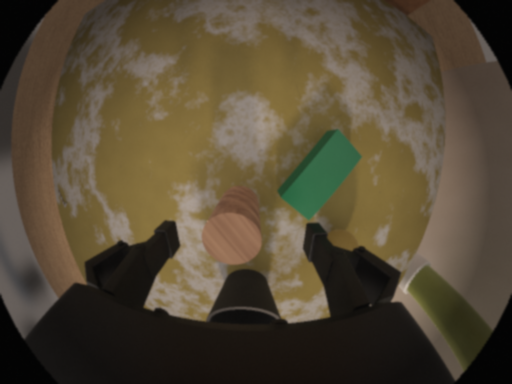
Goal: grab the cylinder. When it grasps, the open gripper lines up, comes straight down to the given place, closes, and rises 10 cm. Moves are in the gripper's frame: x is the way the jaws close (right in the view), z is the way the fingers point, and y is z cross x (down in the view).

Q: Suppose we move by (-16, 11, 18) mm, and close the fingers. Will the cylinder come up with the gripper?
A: Yes

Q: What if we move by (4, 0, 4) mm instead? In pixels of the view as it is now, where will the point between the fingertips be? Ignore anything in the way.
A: (245, 234)

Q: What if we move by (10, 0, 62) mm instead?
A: (253, 207)

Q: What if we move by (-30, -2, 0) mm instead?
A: (199, 233)
